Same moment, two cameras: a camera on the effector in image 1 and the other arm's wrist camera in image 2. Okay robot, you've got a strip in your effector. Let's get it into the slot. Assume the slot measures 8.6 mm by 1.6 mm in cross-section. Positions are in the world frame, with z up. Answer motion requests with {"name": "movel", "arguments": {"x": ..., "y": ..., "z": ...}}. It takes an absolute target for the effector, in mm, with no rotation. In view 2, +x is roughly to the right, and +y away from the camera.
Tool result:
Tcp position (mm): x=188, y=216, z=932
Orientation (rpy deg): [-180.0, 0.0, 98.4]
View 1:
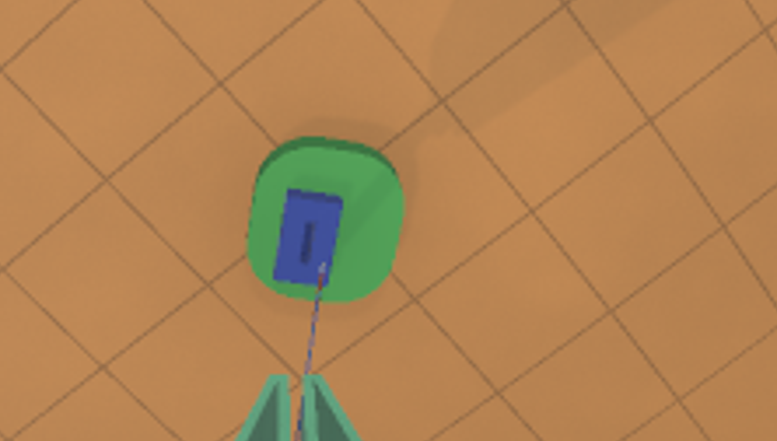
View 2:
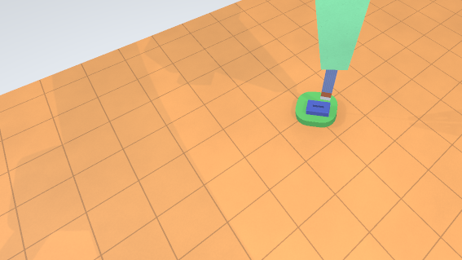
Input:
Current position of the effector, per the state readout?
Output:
x=188, y=216, z=932
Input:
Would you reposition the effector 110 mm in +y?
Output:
{"name": "movel", "arguments": {"x": 188, "y": 326, "z": 932}}
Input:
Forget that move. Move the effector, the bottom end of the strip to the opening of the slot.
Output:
{"name": "movel", "arguments": {"x": 183, "y": 213, "z": 927}}
